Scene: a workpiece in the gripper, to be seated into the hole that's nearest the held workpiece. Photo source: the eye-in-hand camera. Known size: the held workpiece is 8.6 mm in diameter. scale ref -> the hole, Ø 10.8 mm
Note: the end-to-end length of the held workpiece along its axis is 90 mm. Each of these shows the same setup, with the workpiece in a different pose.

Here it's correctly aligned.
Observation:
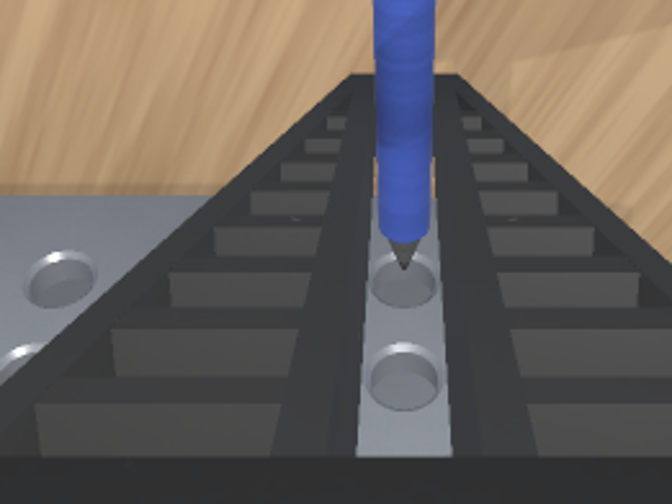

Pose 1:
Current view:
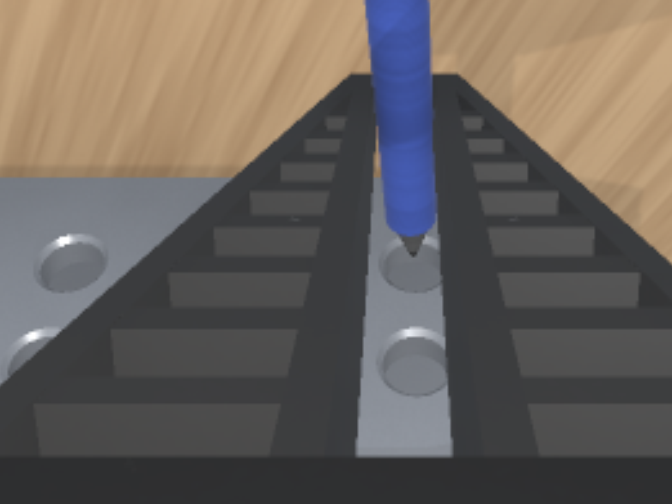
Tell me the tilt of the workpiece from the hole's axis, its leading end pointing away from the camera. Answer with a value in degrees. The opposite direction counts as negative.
3.5
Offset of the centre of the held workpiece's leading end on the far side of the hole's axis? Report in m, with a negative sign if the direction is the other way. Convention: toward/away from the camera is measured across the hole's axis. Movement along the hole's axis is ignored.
0.001
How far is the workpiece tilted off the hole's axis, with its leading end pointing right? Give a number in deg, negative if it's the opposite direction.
2.5
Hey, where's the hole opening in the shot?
(415, 262)

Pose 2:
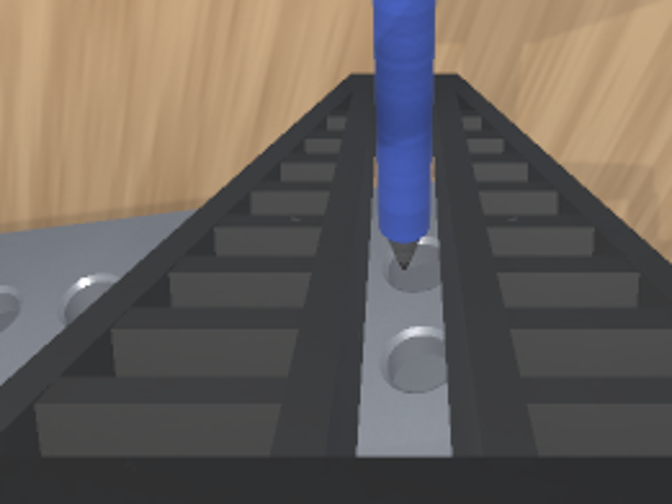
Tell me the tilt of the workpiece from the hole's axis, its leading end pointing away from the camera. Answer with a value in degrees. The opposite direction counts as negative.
2.2
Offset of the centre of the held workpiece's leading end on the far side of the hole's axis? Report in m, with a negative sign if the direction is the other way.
-0.002
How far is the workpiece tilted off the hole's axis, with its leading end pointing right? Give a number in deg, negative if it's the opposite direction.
-9.6
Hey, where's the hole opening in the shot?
(417, 263)

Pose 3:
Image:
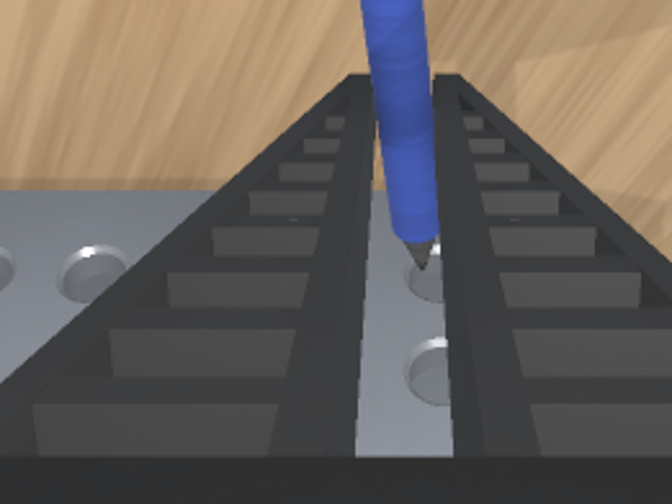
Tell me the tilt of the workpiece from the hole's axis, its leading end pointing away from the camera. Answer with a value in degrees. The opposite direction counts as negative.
-0.2
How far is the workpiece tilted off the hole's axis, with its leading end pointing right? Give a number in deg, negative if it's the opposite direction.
5.0
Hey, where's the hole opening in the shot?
(440, 273)

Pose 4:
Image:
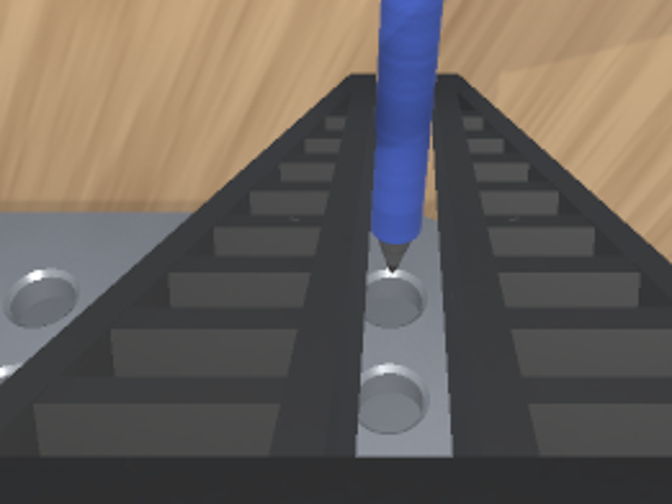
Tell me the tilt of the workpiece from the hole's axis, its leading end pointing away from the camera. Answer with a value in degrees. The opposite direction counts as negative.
-1.3
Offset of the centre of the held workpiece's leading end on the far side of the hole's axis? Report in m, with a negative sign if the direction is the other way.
0.003
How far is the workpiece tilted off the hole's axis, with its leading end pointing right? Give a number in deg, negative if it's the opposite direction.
-3.3
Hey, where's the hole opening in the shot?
(390, 297)

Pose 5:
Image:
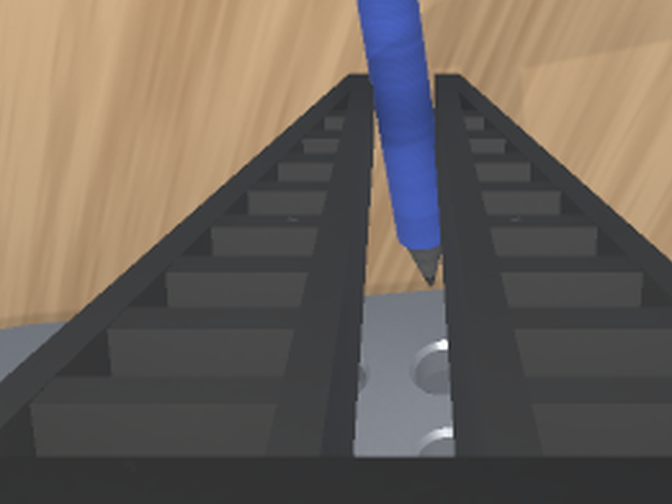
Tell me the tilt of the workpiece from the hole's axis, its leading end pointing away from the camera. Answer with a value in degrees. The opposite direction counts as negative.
0.0
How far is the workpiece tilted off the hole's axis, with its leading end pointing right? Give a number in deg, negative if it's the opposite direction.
0.2
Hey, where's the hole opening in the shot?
(445, 367)

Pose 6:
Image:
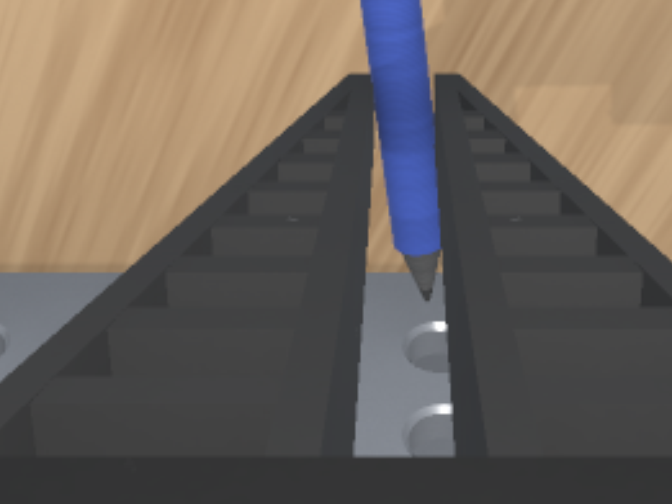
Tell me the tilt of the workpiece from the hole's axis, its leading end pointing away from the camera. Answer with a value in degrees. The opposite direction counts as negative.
-3.7
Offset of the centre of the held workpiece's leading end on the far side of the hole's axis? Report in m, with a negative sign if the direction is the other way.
-0.002
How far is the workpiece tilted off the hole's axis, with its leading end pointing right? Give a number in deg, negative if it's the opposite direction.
6.5
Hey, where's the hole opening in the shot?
(439, 346)

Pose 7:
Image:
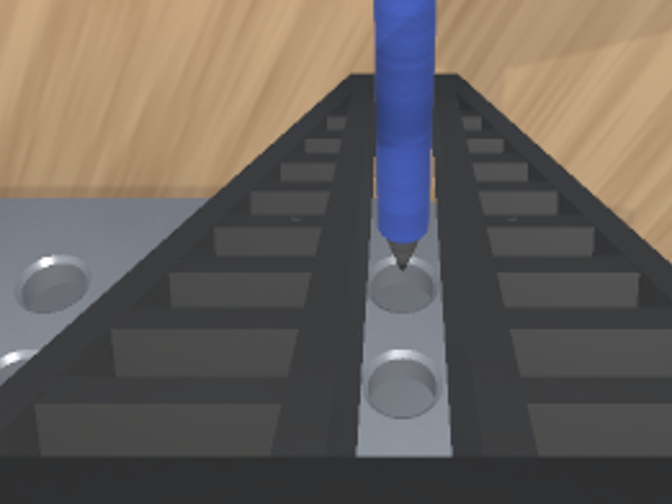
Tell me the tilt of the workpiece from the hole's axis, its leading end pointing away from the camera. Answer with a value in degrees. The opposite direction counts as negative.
-0.1
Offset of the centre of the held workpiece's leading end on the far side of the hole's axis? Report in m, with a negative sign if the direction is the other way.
0.002
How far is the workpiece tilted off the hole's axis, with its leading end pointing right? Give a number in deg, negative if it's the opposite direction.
-0.4
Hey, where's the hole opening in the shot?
(402, 283)
